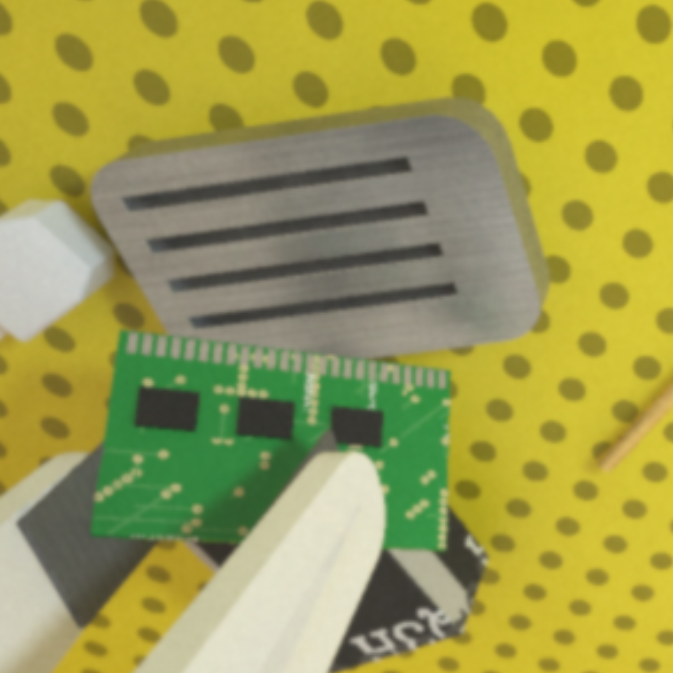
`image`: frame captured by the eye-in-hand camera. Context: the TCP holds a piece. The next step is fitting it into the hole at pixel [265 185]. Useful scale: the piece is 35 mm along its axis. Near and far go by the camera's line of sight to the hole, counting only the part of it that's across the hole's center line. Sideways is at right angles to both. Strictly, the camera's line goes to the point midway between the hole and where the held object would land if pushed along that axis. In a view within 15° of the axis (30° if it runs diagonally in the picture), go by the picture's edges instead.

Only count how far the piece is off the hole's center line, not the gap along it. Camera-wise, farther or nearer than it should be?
Farther
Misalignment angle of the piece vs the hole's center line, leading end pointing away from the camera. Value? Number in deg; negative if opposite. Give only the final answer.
-21
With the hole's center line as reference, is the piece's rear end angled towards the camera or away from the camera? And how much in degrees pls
Away, 21°
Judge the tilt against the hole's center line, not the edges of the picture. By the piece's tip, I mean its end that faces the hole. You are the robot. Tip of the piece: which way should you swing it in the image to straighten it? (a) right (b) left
a
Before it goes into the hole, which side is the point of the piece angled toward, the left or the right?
It's angled toward the left.
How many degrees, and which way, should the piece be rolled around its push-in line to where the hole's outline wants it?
32° counterclockwise.
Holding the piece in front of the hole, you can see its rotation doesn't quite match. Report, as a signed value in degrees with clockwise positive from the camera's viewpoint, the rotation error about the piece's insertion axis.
+32 degrees
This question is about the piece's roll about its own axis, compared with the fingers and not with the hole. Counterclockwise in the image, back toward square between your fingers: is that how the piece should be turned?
Yes
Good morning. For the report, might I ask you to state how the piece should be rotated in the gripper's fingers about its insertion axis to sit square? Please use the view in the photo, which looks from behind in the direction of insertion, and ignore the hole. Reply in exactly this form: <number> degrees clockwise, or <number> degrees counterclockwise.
26 degrees counterclockwise
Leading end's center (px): (296, 352)
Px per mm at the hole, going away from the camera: 4.9
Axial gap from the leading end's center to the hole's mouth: 17.2 mm
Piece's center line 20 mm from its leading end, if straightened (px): (247, 414)
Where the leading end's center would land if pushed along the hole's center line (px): (332, 307)
